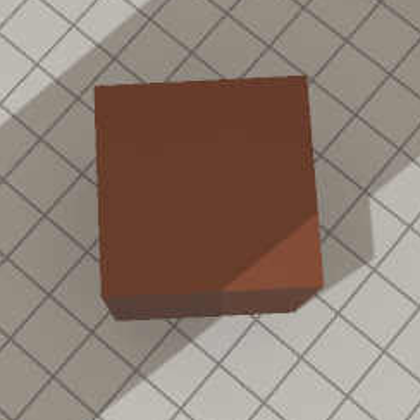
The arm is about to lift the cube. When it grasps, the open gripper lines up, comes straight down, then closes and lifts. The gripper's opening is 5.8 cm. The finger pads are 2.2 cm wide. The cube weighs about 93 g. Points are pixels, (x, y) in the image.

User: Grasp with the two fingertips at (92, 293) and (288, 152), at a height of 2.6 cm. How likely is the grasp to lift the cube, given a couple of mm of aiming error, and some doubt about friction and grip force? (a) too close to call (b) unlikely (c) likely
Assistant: b
